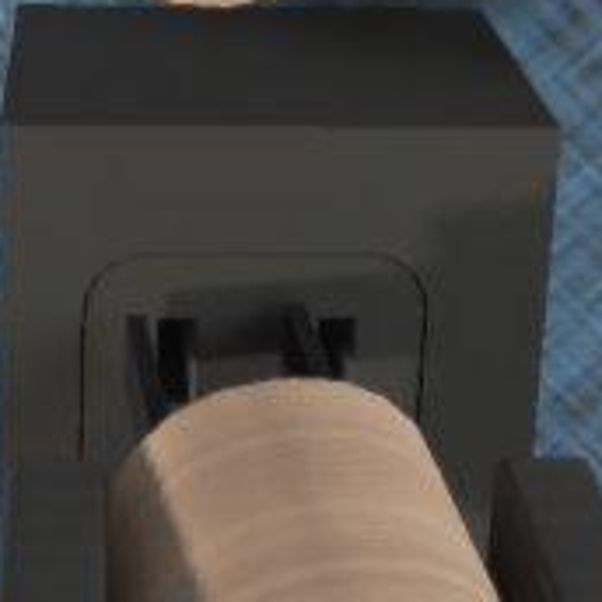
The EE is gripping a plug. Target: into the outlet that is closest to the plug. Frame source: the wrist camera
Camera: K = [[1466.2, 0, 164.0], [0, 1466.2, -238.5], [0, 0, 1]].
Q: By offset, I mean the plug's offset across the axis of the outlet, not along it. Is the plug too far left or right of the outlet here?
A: left
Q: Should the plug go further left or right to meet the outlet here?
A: right
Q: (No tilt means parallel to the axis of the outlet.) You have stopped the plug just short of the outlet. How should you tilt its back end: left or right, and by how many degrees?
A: Left, 6°
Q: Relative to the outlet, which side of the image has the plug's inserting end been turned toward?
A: Left
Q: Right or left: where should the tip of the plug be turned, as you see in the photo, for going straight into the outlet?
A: right
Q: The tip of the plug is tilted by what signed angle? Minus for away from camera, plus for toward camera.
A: +5°
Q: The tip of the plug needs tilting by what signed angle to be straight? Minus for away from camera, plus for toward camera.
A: -5°
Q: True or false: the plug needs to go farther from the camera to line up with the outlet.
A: True
